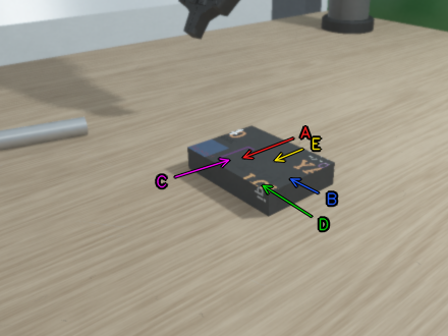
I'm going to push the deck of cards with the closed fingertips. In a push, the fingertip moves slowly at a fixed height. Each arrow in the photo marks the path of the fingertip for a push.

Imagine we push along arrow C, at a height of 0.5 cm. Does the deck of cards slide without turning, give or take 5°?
No.
